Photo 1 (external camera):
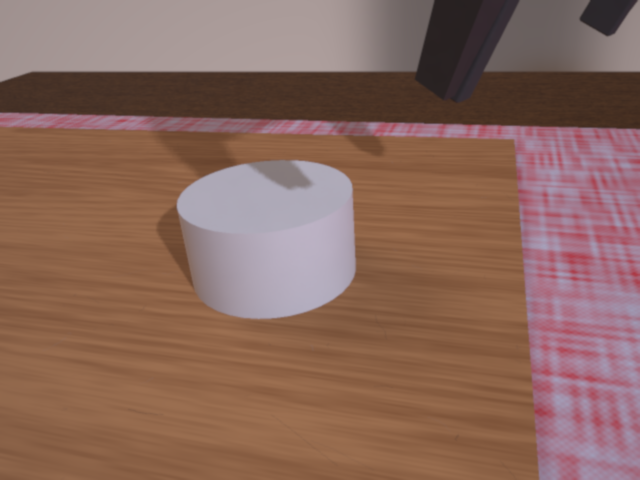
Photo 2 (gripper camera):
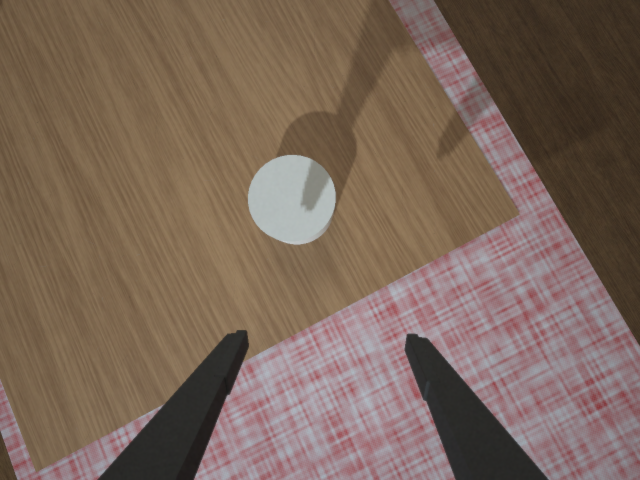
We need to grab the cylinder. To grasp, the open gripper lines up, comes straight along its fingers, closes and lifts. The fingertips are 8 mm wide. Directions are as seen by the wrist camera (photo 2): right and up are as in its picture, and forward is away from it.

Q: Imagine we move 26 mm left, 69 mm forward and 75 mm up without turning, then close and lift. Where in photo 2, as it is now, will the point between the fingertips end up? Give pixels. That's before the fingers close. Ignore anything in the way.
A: (290, 205)

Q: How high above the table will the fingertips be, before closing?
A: 23 mm

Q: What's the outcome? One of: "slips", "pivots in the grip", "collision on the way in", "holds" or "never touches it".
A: holds

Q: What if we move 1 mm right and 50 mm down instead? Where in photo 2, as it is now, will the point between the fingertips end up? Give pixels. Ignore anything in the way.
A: (328, 442)

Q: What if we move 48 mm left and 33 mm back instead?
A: (190, 378)

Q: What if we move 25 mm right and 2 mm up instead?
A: (377, 335)
